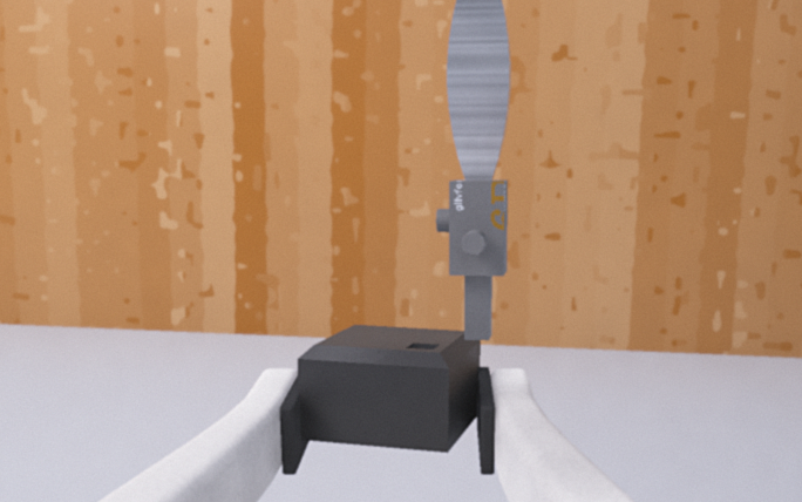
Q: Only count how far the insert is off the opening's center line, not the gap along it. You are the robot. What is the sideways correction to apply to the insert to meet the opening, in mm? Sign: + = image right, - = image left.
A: -9.3 mm

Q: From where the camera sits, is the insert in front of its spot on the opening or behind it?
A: in front

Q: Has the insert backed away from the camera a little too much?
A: No
